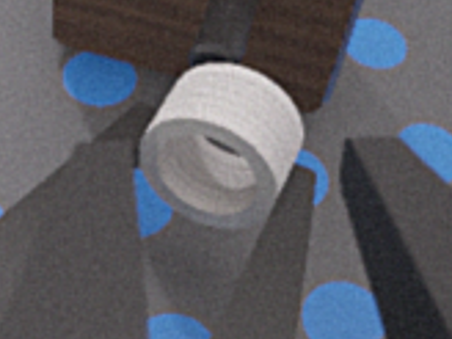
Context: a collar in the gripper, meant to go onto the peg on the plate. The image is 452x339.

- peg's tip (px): (212, 66)
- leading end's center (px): (236, 119)
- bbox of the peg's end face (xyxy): [192, 51, 232, 81]
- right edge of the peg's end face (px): (231, 72)
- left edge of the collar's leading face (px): (173, 92)
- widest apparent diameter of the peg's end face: 41 px
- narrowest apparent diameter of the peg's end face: 27 px
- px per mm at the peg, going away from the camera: 3.1
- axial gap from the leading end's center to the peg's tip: 12.7 mm
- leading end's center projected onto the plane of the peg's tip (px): (249, 77)
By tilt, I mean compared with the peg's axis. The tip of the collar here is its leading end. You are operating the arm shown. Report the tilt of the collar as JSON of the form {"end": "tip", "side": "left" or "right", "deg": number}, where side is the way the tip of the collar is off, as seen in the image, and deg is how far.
{"end": "tip", "side": "right", "deg": 8}
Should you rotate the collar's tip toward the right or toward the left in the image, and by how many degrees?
Toward the left, 8°
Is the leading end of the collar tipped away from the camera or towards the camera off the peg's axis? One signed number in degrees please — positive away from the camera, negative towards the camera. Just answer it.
5
